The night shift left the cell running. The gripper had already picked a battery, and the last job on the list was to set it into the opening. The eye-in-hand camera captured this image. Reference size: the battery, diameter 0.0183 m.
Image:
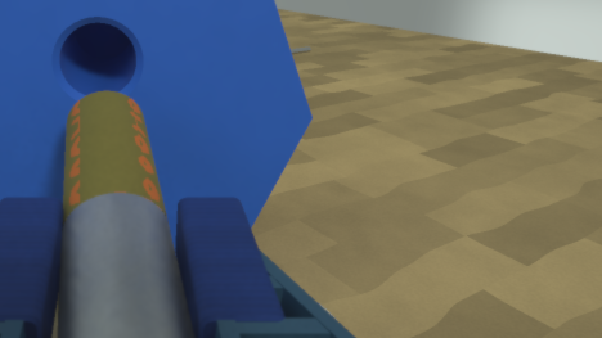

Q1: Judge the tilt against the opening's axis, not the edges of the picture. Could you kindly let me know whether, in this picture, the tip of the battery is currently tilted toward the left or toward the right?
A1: The tip is tilted toward the left.

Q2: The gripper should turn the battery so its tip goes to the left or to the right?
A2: So the tip goes to the right.

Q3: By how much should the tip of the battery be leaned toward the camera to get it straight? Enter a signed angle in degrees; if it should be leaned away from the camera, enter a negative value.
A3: -10°

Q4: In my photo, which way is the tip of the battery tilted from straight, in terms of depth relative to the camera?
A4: Toward the camera

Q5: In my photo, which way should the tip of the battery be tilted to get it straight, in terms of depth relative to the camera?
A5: Away from the camera

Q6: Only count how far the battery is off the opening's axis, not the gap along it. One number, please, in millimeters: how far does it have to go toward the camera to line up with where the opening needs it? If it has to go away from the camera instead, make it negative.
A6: +11.4 mm

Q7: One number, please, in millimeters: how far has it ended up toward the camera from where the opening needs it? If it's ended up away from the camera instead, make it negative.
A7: -11.4 mm

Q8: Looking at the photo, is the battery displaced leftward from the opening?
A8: No

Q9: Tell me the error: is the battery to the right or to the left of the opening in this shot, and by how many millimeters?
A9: To the right, 3.7 millimeters
